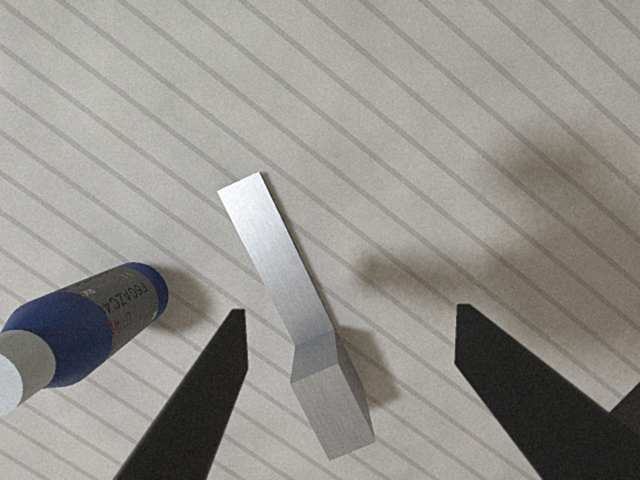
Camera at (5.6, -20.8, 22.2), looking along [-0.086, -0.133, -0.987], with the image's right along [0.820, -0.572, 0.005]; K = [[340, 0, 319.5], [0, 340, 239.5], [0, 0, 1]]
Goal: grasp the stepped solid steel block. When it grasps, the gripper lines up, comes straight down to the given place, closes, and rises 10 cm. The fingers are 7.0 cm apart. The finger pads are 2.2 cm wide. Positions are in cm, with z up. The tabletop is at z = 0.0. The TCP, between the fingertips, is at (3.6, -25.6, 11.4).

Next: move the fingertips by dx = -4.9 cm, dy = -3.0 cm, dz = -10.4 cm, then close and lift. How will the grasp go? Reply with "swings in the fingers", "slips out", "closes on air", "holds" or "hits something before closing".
holds
